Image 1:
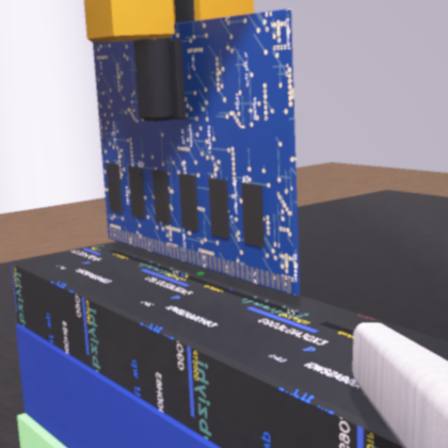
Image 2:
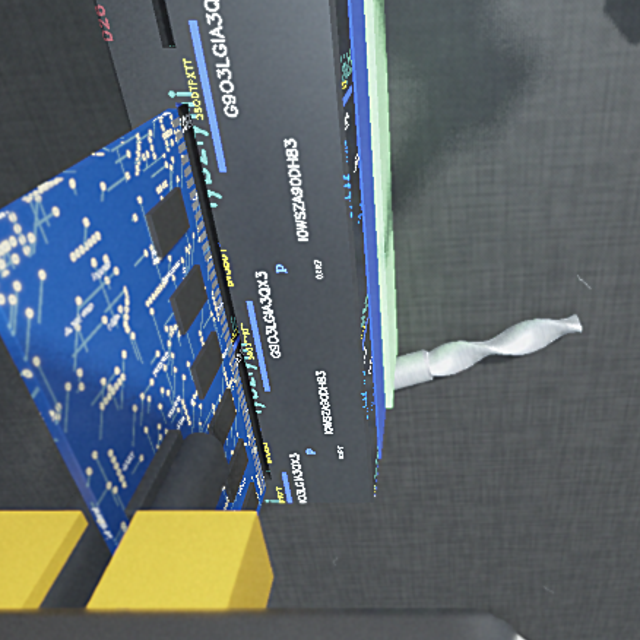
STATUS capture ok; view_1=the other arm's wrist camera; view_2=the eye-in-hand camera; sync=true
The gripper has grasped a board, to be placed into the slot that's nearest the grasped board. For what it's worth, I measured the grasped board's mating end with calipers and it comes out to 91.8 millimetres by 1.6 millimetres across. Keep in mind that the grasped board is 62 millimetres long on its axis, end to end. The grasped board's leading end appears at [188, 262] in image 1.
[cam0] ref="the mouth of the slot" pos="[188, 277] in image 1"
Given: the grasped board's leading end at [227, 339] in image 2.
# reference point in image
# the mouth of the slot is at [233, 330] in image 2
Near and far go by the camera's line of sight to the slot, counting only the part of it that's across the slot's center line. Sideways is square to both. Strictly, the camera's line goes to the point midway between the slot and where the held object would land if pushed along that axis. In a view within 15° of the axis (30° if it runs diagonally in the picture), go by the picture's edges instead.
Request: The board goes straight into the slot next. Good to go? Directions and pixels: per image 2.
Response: Yes. It's lined up and straight, so slide it straight in.
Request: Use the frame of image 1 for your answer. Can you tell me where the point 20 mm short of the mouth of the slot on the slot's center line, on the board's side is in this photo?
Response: [184, 204]
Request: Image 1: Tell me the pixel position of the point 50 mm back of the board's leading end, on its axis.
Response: [177, 73]
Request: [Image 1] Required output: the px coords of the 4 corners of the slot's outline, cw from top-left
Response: [109, 251], [115, 250], [296, 311], [288, 313]
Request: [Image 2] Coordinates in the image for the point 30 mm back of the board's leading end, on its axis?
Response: [186, 419]
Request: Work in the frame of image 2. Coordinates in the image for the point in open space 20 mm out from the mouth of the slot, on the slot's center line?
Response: [208, 378]
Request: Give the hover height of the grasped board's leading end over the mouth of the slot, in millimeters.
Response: 4 mm
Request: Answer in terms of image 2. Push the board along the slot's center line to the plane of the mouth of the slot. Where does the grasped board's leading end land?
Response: [232, 330]
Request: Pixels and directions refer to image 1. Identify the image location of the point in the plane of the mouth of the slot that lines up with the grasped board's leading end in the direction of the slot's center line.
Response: [189, 277]
